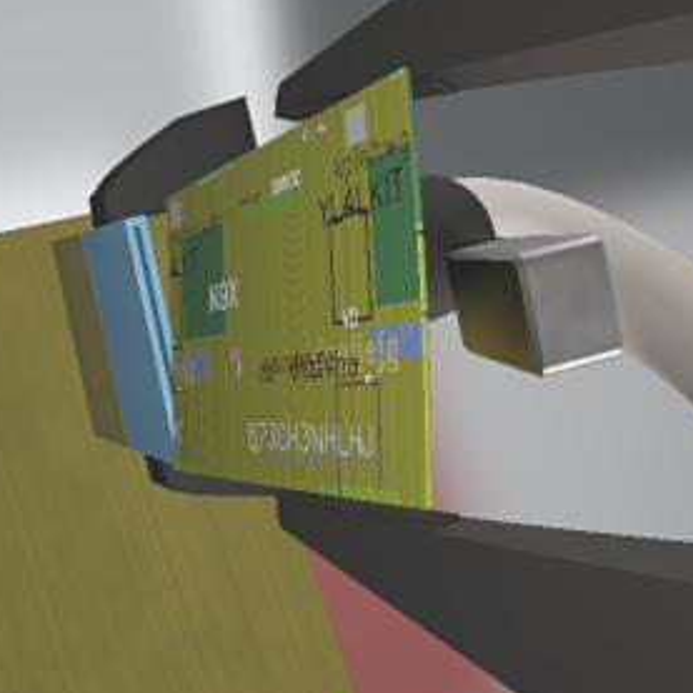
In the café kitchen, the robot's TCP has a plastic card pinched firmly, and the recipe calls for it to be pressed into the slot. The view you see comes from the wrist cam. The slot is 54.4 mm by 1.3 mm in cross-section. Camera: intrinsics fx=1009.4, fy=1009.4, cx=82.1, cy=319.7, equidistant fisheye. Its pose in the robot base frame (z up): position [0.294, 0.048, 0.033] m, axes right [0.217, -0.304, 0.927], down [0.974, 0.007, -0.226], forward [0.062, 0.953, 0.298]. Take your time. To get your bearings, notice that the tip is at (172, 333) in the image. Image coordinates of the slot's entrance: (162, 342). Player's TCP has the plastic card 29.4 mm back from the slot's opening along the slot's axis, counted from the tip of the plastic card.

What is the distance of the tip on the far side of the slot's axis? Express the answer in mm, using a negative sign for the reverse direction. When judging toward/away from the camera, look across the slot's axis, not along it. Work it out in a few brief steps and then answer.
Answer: Tip at (172, 333), slot at (162, 342)
Gap along the axis ≈ 29.4 mm
Pushed straight in, it lands at (125, 331)
Its miss has a component of 37.7 px nearer to the camera
Scale that way ≈ 4.16 px/mm
Offset = 37.7 / 4.16 = 9.1 mm
Answer: -9.1
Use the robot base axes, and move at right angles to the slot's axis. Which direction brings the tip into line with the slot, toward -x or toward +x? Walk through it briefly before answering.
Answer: Move toward the bottom of the picture ≈ 2.0 mm, along [0.96, 0.01, -0.27]
Move further from the camera ≈ 9.1 mm, along [0.27, -0.03, 0.96]
x: 2.0 × 0.96 + 9.1 × 0.27 = 4.4 mm
Answer: +x
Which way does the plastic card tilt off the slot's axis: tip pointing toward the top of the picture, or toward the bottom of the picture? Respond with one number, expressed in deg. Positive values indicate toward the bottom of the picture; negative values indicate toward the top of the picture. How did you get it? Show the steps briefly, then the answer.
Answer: Tip at (172, 333)
50 mm back along its center line: (288, 310)
If it were straight, that would be at (292, 336)
The difference has a component of 26.1 px toward the top of the picture
At about 6.61 px/mm, that's 26.1 / 6.61 = 3.9 mm
Its rear end leans asin(3.9 / 50) = 4° that way, so its tip points toward the bottom of the picture
Answer: +4
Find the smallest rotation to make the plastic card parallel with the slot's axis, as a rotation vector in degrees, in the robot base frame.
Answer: [0, 0, 5]
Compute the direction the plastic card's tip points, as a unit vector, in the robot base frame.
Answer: [0.08, 1.00, 0.02]
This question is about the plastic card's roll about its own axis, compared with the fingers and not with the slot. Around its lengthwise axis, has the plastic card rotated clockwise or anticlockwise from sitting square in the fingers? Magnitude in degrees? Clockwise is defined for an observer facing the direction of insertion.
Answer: 0°
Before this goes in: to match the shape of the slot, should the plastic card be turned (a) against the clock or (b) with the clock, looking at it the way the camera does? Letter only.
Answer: a
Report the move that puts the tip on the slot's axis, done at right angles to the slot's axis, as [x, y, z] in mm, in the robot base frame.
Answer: [4.4, -0.2, 8.2]
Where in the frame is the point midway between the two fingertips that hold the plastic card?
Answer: (287, 304)
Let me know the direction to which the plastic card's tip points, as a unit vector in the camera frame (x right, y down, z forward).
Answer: [-0.27, 0.08, 0.96]
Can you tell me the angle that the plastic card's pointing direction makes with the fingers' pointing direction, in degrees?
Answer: 20
